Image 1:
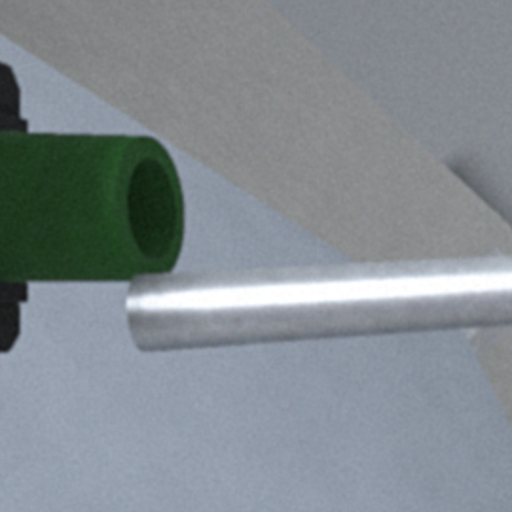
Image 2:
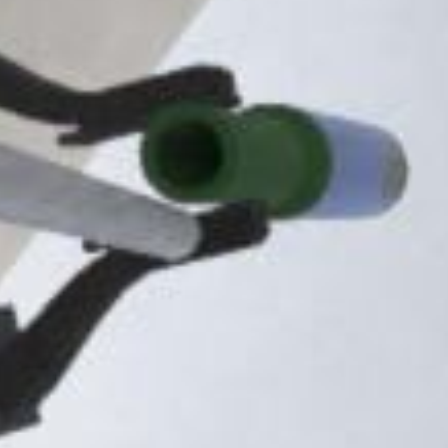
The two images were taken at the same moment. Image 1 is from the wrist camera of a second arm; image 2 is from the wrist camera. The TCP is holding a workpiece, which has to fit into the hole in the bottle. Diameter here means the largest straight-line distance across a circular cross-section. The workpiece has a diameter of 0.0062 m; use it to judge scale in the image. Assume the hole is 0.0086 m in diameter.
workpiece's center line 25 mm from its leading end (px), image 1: (463, 293)
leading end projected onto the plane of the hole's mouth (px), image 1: (130, 313)
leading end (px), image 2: (173, 232)
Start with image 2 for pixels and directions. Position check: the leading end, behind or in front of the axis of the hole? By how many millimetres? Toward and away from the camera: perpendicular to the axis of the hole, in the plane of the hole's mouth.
behind, 1.5 mm
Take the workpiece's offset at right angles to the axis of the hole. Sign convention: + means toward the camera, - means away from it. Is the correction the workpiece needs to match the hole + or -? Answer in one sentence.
The correction is +.
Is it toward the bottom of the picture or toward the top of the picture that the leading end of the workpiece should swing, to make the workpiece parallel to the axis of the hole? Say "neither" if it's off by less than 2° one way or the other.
up
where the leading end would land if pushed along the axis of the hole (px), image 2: (175, 232)
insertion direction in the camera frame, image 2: [0.04, -0.03, 1.00]
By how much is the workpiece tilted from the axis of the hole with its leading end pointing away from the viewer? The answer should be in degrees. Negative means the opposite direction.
5
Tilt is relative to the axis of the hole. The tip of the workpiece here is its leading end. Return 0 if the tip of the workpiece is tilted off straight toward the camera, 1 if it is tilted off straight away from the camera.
1
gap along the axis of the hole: 0.9 mm
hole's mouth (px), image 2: (188, 153)
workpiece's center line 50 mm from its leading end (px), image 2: (37, 193)
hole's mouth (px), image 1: (153, 209)
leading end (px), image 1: (142, 313)
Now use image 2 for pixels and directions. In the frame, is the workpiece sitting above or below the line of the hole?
Below
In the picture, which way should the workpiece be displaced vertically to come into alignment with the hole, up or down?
Up
